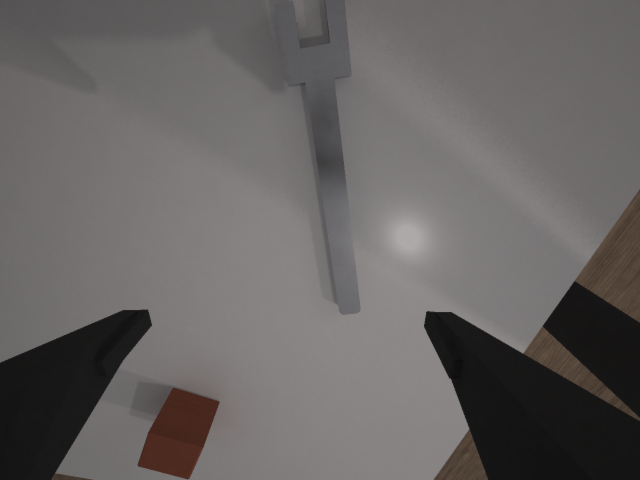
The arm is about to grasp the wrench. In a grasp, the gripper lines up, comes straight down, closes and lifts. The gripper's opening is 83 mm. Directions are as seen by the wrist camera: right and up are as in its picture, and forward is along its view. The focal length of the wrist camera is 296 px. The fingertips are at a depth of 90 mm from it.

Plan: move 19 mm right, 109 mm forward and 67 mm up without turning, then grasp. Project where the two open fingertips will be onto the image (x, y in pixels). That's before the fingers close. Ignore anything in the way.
(272, 174) and (396, 175)

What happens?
It's held firmly, and lifts cleanly.

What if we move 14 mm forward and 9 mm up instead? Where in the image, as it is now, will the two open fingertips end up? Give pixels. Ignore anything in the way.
(173, 282) and (410, 283)

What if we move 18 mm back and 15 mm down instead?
(108, 396) and (450, 399)

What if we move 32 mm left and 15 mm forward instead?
(85, 305) and (319, 307)

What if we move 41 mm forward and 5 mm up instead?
(203, 281) and (391, 282)
